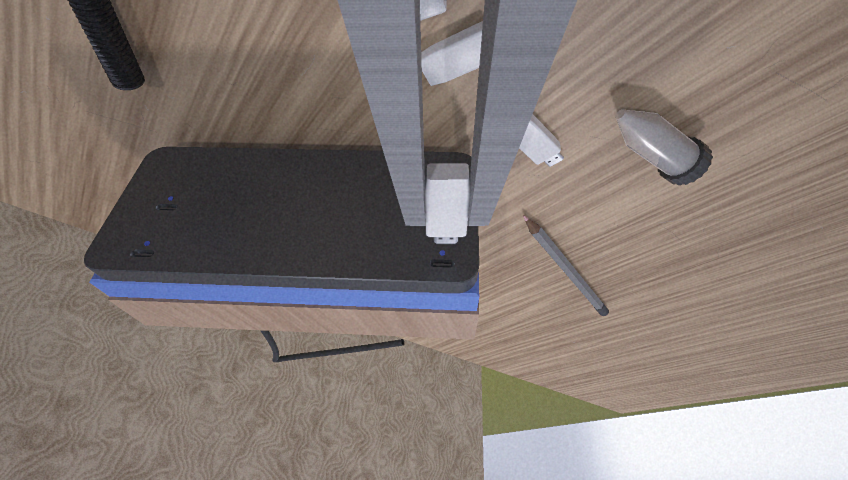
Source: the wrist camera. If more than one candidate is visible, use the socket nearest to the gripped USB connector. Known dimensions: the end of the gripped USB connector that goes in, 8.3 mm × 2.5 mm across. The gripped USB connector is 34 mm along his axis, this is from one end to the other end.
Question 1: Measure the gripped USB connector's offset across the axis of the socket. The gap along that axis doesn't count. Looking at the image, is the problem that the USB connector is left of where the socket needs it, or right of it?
It's right of it.

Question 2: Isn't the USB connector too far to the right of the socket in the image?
Yes

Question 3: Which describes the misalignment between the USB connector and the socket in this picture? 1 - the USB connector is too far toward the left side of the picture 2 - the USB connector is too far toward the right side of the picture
2

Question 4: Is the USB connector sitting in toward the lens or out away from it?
out

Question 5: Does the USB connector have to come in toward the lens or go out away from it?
in
